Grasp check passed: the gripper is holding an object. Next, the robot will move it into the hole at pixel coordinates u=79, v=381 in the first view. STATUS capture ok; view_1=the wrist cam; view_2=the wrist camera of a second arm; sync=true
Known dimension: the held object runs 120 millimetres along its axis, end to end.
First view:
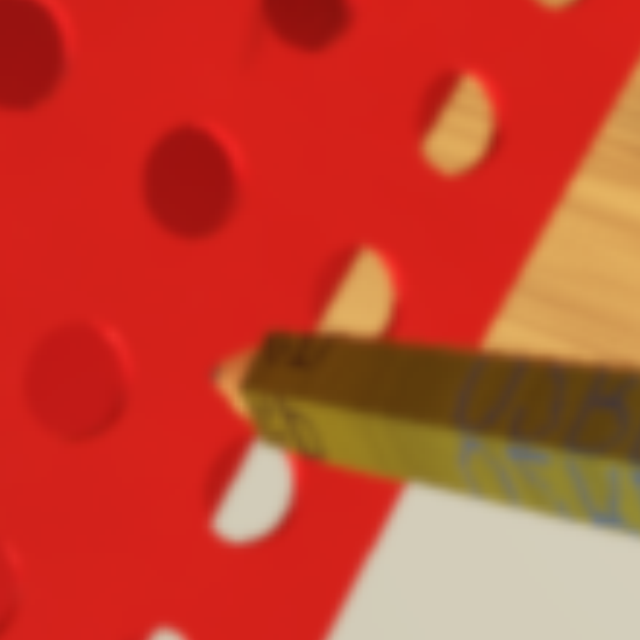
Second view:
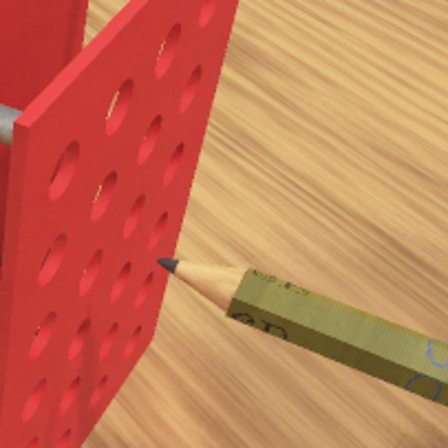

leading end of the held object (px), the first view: (216, 373)
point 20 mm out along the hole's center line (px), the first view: (175, 417)
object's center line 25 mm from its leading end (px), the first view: (380, 403)
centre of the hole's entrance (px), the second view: (104, 196)
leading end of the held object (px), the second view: (158, 260)
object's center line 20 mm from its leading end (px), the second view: (280, 308)
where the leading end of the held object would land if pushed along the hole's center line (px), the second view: (88, 232)
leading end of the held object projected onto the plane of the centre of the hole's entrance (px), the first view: (153, 355)
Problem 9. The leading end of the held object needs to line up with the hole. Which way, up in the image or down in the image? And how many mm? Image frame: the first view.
3.8 mm down
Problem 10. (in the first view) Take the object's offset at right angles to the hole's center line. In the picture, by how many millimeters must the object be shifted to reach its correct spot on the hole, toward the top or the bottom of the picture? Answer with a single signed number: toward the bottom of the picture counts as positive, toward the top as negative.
+3.8 mm
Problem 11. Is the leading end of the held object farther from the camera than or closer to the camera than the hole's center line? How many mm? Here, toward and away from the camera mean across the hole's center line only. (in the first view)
5.6 mm farther
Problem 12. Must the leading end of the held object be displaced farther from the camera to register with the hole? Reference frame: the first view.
no
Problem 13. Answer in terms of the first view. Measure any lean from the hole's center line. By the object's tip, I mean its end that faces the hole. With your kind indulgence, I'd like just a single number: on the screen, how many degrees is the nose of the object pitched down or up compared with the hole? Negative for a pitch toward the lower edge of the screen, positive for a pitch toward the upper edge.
-2°
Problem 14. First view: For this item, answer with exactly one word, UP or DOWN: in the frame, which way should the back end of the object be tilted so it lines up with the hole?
DOWN
